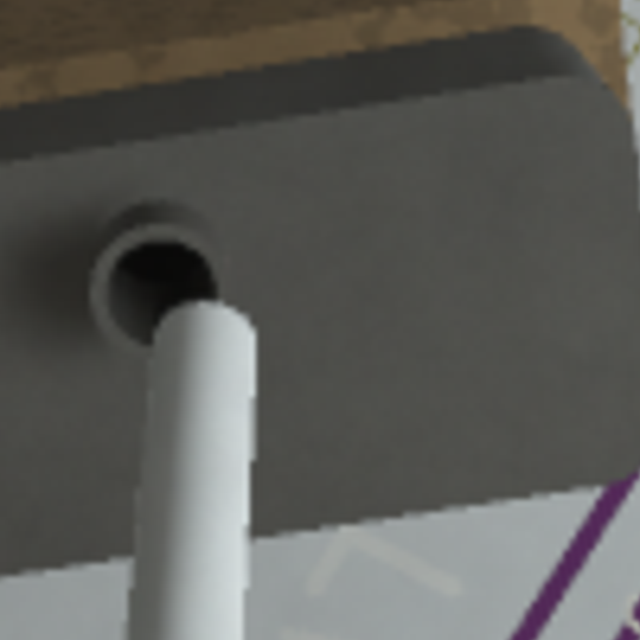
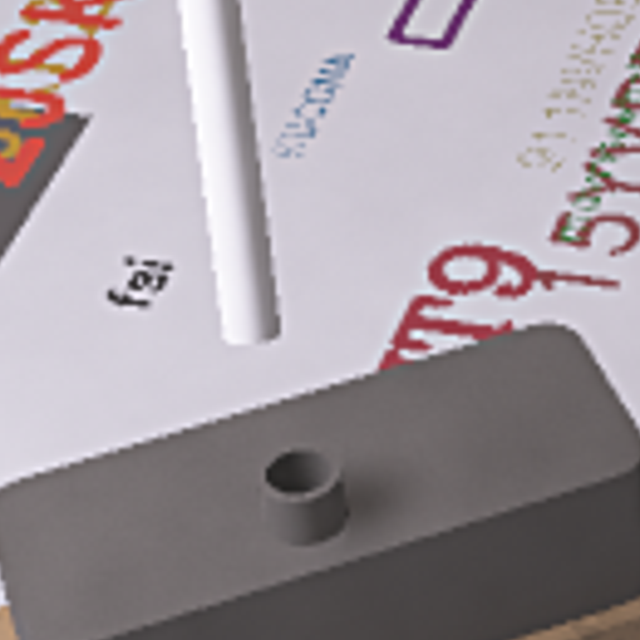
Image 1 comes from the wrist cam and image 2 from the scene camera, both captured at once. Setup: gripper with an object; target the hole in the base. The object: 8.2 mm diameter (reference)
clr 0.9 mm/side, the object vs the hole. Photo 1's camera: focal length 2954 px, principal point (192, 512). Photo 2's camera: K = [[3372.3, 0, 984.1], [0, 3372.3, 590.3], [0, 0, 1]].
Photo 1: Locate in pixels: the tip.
(205, 344)
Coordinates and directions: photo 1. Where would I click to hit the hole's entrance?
(161, 293)
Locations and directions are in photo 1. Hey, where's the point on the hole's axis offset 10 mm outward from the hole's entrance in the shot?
(162, 322)
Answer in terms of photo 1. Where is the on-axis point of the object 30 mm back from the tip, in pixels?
(187, 589)
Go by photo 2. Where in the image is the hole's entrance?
(298, 472)
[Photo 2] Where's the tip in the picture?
(253, 334)
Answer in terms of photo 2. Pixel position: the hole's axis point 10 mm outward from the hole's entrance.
(290, 424)
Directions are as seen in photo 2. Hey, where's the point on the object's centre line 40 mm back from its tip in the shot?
(218, 68)
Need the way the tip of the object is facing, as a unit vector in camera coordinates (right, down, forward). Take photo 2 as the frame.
[0.03, 0.91, 0.42]
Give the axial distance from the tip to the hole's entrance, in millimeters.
32.0 mm
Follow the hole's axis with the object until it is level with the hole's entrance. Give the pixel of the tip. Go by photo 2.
(282, 493)
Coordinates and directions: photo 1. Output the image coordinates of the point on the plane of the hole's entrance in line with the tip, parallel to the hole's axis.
(197, 250)
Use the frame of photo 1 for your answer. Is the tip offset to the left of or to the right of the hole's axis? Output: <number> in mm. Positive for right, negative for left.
3.2
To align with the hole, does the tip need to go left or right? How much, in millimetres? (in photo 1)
Left, 3.2 mm
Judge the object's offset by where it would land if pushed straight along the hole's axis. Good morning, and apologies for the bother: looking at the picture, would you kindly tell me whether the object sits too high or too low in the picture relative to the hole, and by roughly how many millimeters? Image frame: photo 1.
Too high, by 4.0 mm
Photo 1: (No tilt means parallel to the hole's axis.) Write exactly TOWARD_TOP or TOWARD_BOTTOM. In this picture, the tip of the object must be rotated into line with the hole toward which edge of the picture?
TOWARD_BOTTOM
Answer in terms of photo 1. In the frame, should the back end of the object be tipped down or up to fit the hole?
up
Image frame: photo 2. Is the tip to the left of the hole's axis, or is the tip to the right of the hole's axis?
Left
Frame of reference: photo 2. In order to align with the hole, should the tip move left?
No
